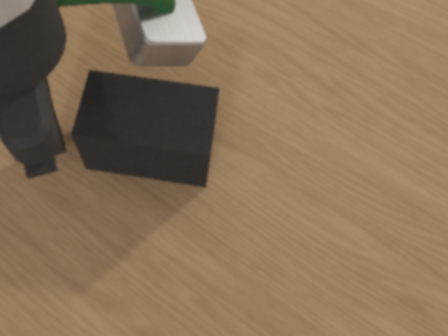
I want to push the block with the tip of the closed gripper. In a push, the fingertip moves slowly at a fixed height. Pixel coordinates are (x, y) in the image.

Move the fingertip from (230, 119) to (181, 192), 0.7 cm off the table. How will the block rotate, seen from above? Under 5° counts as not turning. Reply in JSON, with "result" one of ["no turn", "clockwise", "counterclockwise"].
{"result": "clockwise"}
